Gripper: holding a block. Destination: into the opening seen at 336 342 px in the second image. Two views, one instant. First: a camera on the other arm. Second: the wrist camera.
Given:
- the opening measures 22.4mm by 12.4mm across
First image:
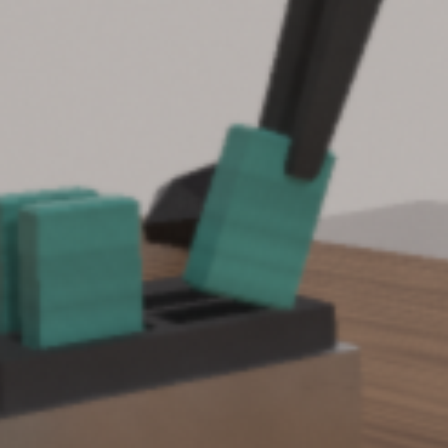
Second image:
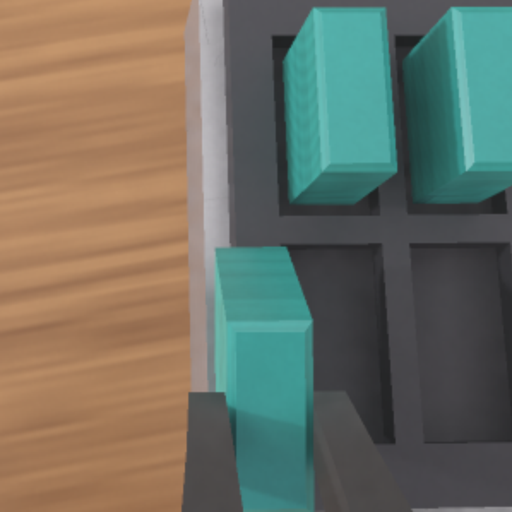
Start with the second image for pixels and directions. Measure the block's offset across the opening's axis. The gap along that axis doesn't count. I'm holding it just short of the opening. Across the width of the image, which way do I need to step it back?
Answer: To the right.
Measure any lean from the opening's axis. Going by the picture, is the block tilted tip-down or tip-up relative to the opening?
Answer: tip-up
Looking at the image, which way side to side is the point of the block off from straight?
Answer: Right
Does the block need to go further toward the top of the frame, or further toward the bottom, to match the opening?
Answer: Further toward the bottom
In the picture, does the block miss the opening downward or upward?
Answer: It misses upward in the picture.
